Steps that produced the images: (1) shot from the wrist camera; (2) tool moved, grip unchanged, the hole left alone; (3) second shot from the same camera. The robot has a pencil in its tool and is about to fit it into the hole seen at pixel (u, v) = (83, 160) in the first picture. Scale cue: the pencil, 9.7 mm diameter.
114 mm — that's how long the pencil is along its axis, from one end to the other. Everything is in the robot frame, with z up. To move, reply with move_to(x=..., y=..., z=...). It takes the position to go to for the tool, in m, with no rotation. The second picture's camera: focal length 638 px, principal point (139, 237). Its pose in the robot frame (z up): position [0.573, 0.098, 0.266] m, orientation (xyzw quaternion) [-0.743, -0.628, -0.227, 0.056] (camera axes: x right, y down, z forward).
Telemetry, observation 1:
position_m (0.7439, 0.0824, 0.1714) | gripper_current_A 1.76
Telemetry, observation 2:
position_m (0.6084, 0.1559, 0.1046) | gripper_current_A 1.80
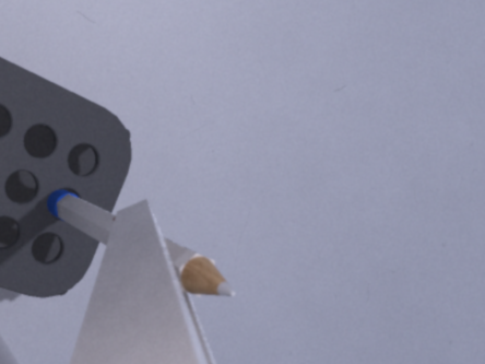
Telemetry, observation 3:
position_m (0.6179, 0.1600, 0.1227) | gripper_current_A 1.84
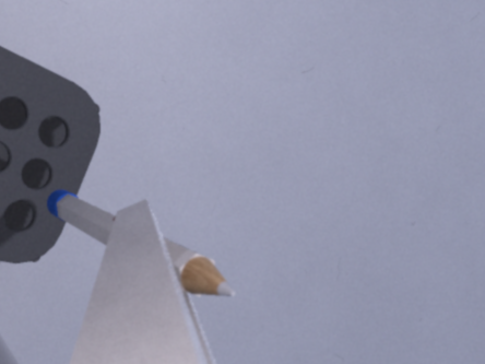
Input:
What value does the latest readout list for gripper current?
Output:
1.84 A
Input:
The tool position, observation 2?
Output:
(0.6084, 0.1559, 0.1046)
